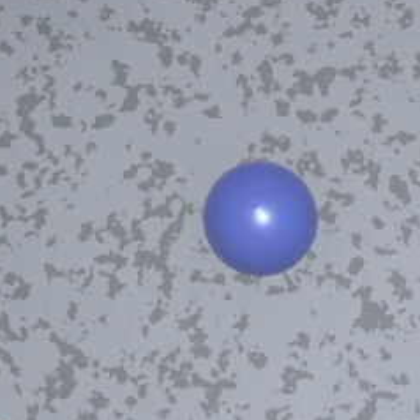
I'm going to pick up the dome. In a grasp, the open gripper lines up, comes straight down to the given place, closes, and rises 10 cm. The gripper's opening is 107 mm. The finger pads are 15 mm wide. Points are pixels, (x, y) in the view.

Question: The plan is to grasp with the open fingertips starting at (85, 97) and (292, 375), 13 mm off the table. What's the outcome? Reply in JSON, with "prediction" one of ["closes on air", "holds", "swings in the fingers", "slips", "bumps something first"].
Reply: {"prediction": "closes on air"}
